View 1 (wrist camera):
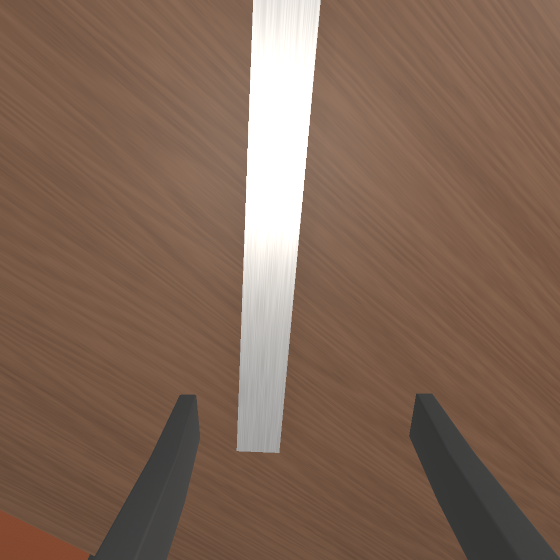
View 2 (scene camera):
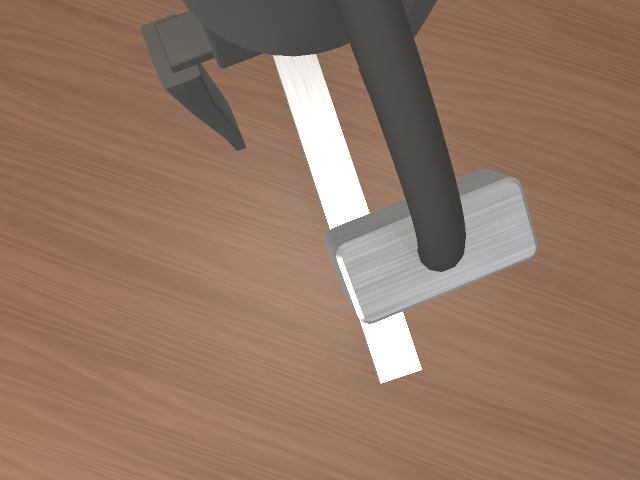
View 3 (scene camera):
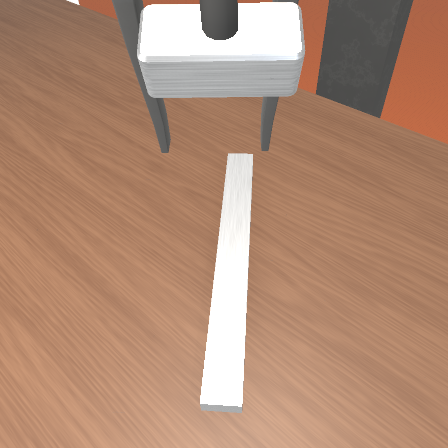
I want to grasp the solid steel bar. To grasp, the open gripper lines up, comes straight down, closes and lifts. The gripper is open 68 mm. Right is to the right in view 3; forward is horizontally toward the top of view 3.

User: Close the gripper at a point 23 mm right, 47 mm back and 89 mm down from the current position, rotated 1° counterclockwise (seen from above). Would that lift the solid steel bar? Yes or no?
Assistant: No
